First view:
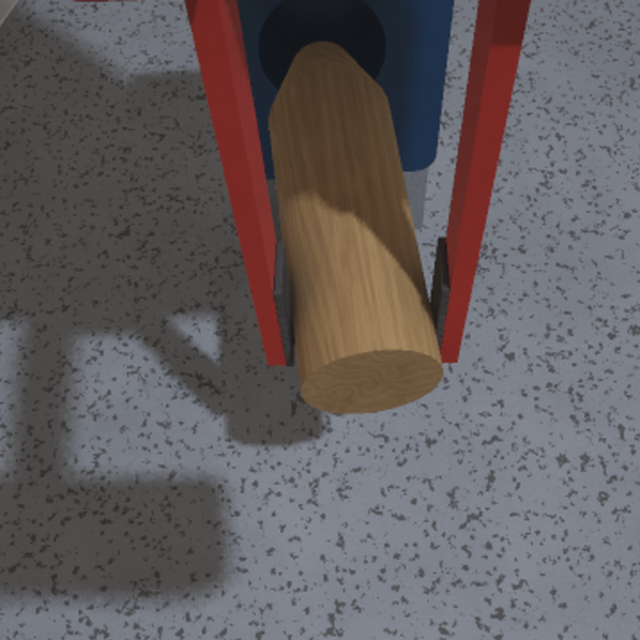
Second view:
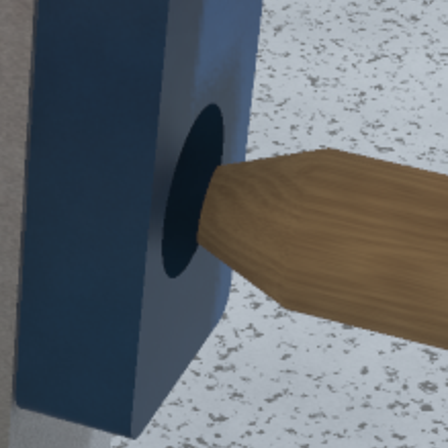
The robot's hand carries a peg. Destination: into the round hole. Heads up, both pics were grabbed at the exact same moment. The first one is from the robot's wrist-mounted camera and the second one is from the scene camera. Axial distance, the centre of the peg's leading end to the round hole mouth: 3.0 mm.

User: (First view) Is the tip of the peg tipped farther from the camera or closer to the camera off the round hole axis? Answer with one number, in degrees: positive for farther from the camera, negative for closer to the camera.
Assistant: -3

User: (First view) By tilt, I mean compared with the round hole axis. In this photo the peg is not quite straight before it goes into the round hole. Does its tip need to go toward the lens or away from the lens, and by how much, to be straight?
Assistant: Away from the lens, 3°

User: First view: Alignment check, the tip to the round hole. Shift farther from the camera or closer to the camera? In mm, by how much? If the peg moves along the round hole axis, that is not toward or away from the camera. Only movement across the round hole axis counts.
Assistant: closer, 1 mm

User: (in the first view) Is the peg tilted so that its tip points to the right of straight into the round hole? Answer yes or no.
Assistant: no

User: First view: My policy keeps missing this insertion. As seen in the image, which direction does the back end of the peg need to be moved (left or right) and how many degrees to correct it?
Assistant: Left, 5 degrees

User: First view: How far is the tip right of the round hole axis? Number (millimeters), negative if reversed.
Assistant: -1

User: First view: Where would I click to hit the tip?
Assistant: (320, 66)

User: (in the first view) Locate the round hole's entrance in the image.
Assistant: (322, 51)

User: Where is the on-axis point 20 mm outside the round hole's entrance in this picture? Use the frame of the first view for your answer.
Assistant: (325, 115)

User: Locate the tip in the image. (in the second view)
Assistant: (209, 204)

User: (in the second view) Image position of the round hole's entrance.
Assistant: (193, 191)

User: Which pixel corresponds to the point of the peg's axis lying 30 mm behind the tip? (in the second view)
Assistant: (399, 251)

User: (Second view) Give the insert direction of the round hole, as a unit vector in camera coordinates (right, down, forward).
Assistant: [-0.87, -0.24, 0.42]

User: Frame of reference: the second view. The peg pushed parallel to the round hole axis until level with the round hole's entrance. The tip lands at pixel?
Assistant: (191, 200)

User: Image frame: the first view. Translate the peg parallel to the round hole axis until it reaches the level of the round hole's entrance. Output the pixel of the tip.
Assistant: (320, 57)

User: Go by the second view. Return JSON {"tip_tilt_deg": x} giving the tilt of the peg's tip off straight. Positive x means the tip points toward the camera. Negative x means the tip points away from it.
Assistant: {"tip_tilt_deg": 6}

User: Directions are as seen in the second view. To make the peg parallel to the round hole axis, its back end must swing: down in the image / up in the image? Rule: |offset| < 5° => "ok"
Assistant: ok
